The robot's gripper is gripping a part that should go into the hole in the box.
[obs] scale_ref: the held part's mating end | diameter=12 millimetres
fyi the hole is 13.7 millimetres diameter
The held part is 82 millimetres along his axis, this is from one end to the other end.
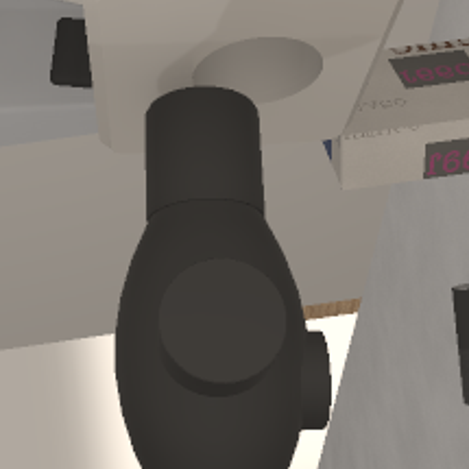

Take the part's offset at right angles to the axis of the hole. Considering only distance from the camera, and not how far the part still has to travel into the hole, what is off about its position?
It is too far from the camera

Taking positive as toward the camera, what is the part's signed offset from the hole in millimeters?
-2.0 mm

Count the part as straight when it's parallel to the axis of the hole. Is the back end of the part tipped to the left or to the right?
left

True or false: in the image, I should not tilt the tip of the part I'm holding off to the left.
False

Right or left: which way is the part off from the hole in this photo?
It's off to the left.

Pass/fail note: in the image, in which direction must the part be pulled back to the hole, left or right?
Right

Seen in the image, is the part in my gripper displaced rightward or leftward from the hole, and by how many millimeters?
Leftward, 6.3 mm
